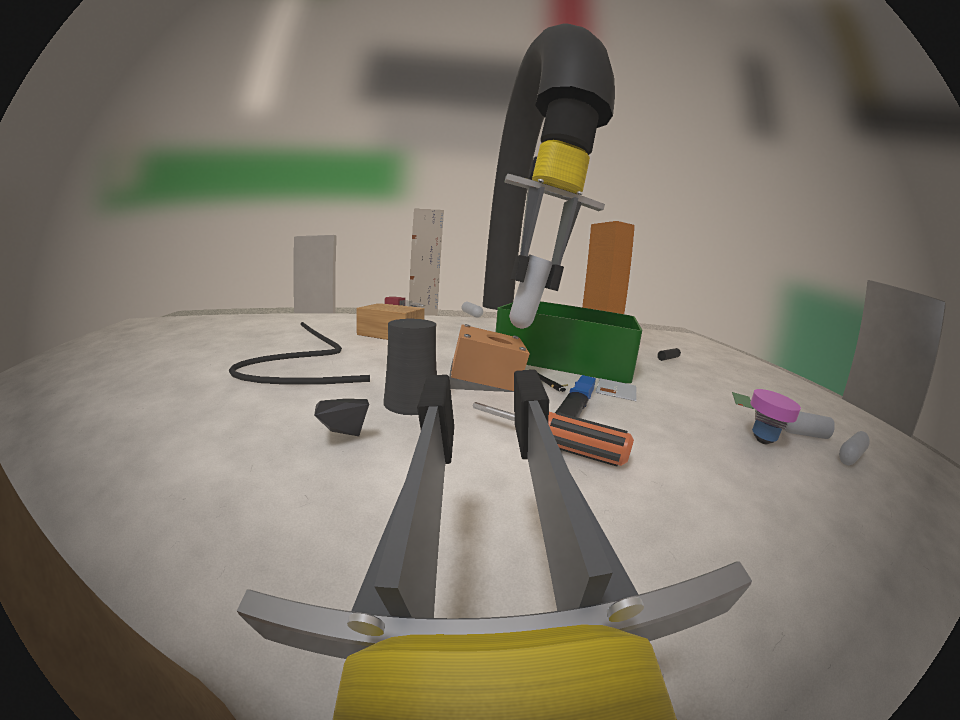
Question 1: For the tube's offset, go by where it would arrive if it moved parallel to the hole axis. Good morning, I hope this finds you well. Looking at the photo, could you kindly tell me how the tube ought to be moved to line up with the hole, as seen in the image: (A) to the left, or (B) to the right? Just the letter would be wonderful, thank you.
A
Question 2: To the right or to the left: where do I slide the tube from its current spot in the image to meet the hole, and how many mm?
To the left, 12 mm
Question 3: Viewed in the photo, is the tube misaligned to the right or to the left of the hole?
Right
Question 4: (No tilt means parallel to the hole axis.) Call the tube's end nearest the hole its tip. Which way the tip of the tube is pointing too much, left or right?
It points too much to the left.
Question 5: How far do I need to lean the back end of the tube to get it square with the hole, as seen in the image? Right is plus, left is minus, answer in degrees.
-2.8°
